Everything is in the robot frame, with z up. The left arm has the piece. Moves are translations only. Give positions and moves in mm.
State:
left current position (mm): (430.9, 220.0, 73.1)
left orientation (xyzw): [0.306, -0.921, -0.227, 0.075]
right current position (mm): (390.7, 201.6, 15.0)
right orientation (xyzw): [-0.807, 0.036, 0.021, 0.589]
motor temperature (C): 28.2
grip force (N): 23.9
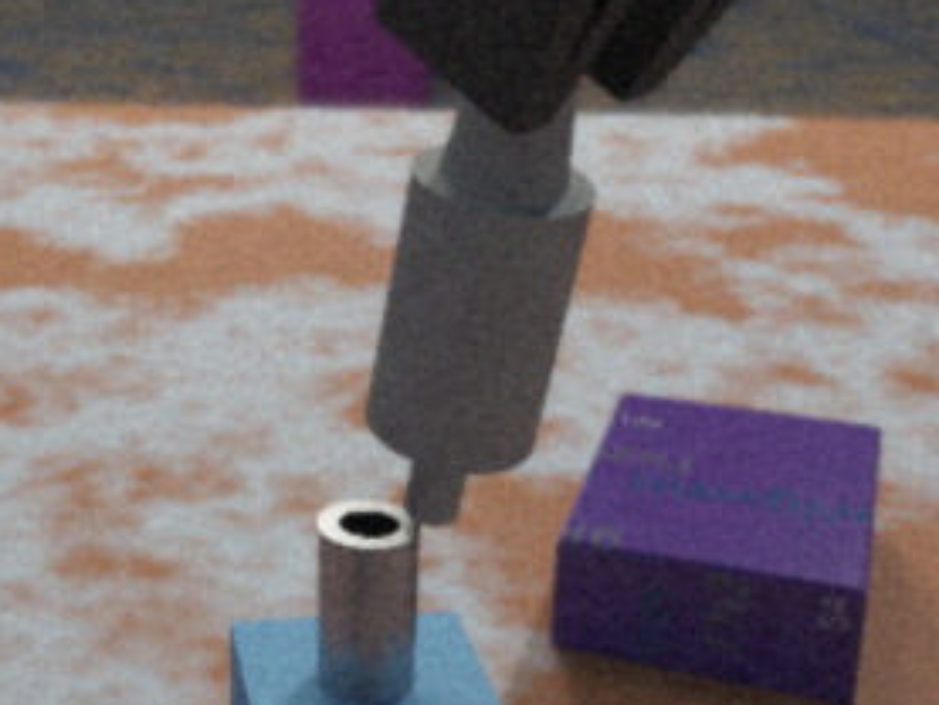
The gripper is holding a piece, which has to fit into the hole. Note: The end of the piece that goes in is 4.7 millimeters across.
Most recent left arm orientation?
[0.306, -0.921, -0.227, 0.075]
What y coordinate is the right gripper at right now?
201.6 mm
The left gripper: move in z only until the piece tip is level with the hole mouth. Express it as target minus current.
(0.0, 0.0, -0.6)
